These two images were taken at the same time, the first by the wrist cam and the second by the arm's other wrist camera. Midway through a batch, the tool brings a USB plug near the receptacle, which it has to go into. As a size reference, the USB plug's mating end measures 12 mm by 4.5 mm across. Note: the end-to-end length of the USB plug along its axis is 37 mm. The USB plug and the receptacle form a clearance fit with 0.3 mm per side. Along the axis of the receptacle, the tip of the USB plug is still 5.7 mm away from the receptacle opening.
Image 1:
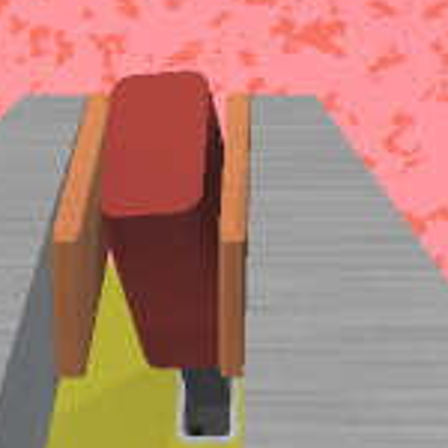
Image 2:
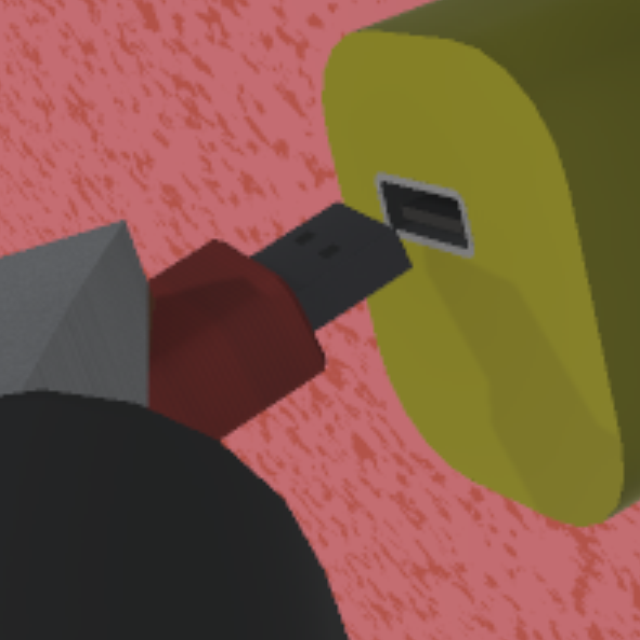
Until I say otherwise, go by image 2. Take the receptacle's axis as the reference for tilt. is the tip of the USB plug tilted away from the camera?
no
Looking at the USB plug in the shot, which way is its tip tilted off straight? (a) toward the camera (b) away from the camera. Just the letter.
a
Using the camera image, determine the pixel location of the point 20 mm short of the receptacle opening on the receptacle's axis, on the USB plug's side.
(251, 291)
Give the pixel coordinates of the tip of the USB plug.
(375, 232)
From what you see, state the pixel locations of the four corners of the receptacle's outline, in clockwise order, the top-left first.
(379, 179), (458, 199), (469, 250), (390, 227)
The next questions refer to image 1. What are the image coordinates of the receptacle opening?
(208, 381)
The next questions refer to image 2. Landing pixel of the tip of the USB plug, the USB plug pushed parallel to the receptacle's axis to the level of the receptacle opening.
(422, 211)
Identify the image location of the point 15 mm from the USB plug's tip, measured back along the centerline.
(244, 316)
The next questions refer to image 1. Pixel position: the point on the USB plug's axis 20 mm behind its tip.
(183, 248)
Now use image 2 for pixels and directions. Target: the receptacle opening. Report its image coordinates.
(423, 213)
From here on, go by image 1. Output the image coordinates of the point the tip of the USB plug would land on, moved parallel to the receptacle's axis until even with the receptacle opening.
(210, 381)
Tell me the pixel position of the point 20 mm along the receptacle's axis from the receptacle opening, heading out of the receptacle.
(218, 298)
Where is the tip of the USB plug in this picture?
(213, 359)
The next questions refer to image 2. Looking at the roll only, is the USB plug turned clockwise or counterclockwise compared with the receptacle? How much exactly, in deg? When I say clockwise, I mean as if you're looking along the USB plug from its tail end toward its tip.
0°
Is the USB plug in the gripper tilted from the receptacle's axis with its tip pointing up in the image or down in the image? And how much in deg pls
8° up
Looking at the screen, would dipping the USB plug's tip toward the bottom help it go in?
Yes
